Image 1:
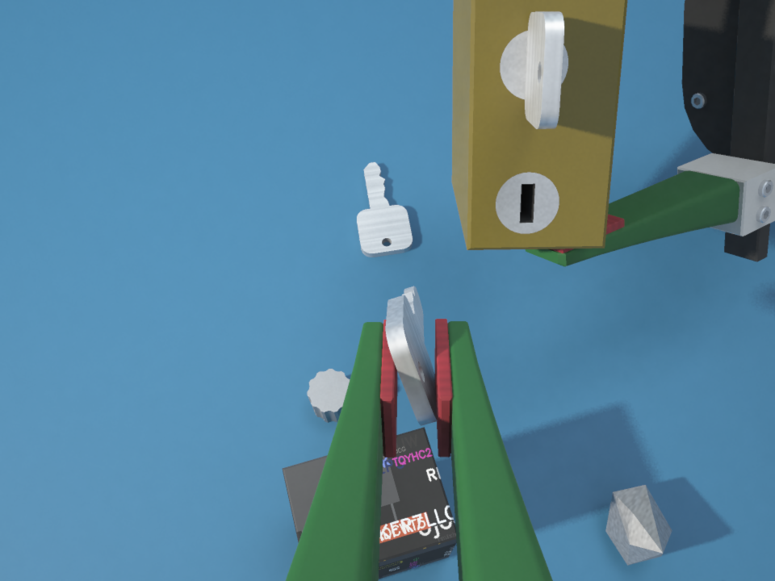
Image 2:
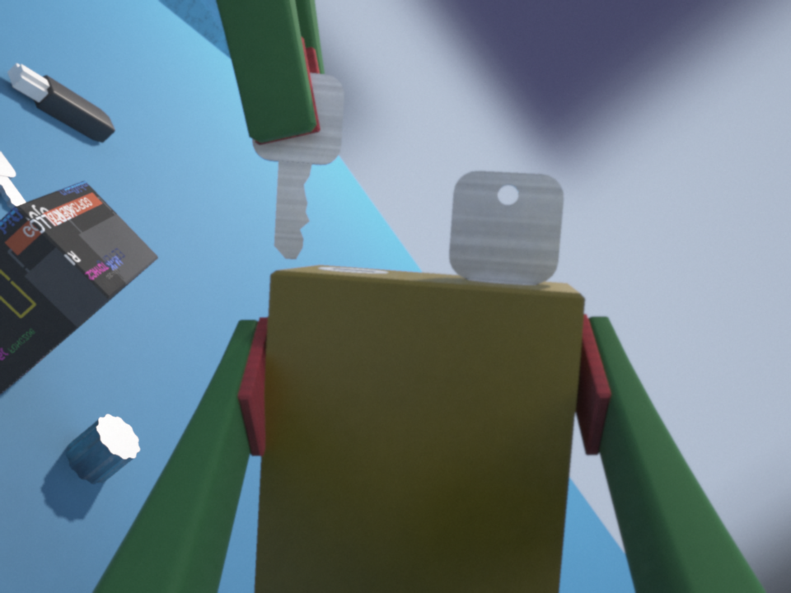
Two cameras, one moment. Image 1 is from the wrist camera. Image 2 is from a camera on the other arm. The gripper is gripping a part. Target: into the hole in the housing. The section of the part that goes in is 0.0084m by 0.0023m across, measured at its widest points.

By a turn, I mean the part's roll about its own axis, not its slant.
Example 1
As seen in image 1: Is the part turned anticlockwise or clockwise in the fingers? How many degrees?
Anticlockwise, 18°
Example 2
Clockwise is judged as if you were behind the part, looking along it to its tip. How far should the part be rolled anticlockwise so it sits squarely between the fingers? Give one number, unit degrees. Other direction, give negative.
-18
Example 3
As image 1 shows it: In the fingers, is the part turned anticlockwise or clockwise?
Anticlockwise
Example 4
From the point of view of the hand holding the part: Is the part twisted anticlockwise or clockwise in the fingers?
Anticlockwise
